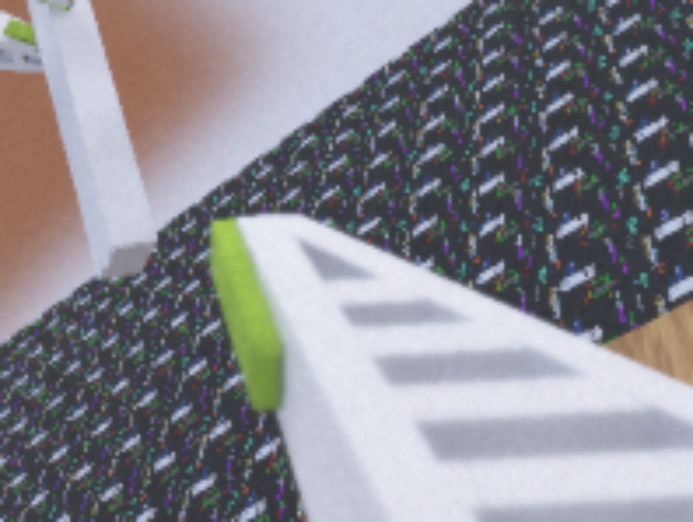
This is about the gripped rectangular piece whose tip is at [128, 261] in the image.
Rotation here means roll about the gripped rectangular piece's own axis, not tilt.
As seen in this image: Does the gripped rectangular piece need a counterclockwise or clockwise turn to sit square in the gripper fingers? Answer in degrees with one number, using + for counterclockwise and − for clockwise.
15
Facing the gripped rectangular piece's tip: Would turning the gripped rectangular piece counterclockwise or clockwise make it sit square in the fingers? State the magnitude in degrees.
Counterclockwise, 15°
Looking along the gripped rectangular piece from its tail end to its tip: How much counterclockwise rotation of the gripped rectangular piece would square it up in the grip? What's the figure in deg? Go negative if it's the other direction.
-15
